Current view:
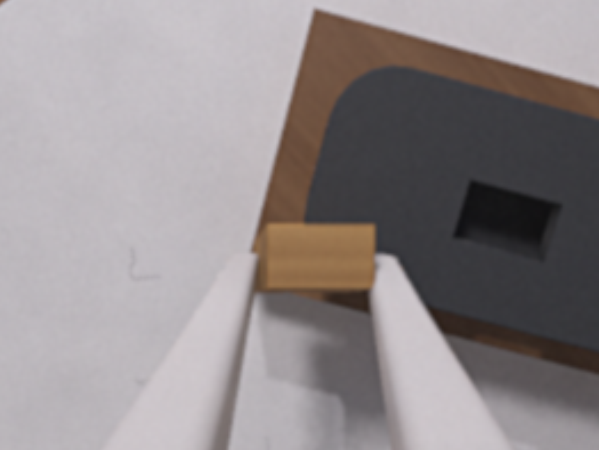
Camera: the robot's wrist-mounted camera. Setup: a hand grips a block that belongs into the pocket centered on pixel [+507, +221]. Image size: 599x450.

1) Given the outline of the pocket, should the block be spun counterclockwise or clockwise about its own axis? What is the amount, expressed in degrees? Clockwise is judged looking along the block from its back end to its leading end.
14 degrees clockwise

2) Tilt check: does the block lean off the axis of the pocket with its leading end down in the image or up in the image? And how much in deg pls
14 degrees down

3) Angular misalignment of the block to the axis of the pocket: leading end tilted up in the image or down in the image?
down

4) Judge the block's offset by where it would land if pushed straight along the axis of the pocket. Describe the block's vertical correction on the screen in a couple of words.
Move it up

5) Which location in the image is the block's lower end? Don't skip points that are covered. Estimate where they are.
(296, 267)

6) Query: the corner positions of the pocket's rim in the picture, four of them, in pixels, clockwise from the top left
(470, 178), (563, 204), (543, 263), (451, 238)

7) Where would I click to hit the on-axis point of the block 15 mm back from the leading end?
(309, 262)

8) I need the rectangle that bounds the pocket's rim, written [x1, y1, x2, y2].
[451, 178, 563, 263]

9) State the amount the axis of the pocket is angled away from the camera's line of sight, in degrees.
17

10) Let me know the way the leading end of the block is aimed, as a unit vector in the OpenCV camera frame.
[-0.15, 0.10, 0.98]

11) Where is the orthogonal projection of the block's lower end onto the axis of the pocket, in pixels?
(510, 222)

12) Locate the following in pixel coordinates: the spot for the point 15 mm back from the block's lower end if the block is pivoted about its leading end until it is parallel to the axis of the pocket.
(294, 284)

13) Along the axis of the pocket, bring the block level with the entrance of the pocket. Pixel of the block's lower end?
(296, 265)
